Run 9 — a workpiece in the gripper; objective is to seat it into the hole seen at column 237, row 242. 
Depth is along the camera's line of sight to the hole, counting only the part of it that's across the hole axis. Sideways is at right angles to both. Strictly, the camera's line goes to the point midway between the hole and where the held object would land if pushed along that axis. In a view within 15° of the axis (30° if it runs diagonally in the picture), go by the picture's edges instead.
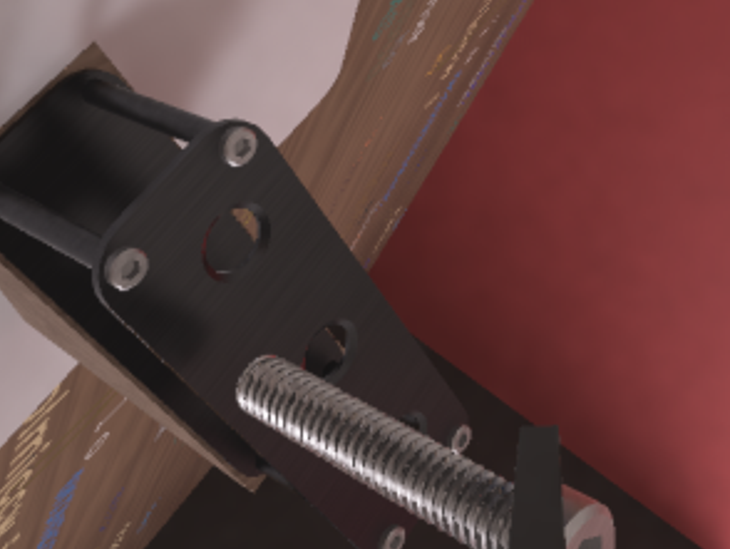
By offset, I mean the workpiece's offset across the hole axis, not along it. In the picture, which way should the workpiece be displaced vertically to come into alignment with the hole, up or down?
Up
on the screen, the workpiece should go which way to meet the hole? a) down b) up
b
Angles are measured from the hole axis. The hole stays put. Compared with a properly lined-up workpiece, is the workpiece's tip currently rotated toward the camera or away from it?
The tip is rotated 2° away from the camera.
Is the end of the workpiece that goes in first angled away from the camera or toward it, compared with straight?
away
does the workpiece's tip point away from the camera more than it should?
yes
